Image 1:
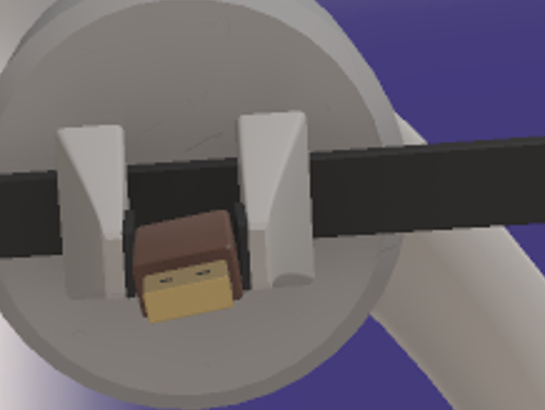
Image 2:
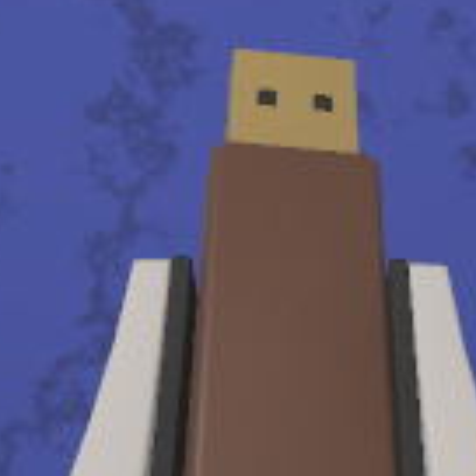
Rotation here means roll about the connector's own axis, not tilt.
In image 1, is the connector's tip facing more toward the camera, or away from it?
toward

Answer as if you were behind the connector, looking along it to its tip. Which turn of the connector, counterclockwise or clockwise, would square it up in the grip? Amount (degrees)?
8° counterclockwise

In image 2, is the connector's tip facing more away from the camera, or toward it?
away

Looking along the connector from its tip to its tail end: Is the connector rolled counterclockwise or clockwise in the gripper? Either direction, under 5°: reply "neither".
counterclockwise
